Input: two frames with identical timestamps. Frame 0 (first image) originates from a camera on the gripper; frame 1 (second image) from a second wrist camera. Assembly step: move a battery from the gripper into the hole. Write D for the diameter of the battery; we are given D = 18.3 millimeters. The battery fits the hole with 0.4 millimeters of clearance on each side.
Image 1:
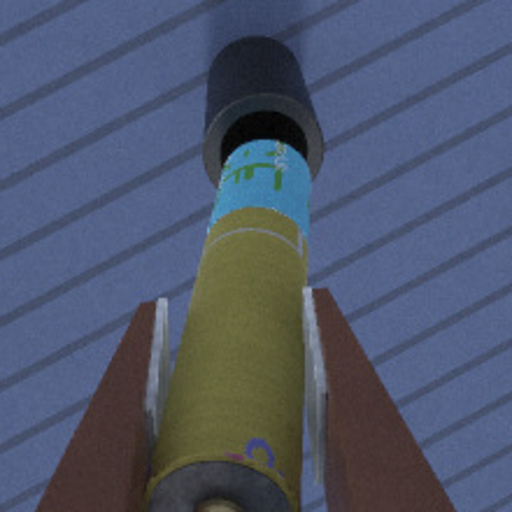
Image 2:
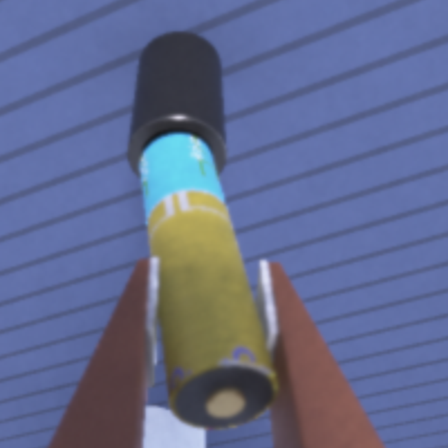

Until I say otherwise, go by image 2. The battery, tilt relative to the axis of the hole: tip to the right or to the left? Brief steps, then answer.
Tip at (176, 163)
50 mm back along its center line: (209, 324)
If it were straight, that would be at (170, 342)
The difference has a component of 38.2 px to the right
At about 5.37 px/mm, that's 38.2 / 5.37 = 7.1 mm
Its tail end leans asin(7.1 / 50) = 8° that way, so its tip points to the left
Answer: Left
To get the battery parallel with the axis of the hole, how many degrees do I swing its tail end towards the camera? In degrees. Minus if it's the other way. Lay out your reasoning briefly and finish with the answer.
If it were straight, the battery would be seen about 42° from end-on
It's seen about 37° from end-on
Its tail end leans 42 - 37 = 5° nearer to the camera, so its tip points further from the camera
Answer: -5
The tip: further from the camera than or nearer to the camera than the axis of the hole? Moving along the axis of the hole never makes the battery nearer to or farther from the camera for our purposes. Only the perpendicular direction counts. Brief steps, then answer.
Image 2: tip at (176, 163), hole at (176, 156)
Image 1: tip at (266, 177), hole at (264, 152)
Let g be the gap along the axis, d the offset away from image 2's camera, and s the offset to the right in image 2
s ≈ -0.1 mm
In image 2 it looks 1.8 mm out along the axis: 0.66 g + 0.75 d = 1.8
In image 1 it looks 5.1 mm out along the axis: 0.45 g - 0.89 d - 0.1 s = 5.1
Solving: g = 5.9 mm, d = -2.8 mm
Answer: Nearer
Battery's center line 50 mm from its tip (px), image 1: (236, 396)
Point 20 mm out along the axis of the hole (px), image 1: (270, 201)
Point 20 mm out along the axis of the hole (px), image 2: (175, 212)
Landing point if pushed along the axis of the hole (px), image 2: (176, 148)
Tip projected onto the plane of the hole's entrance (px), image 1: (264, 164)
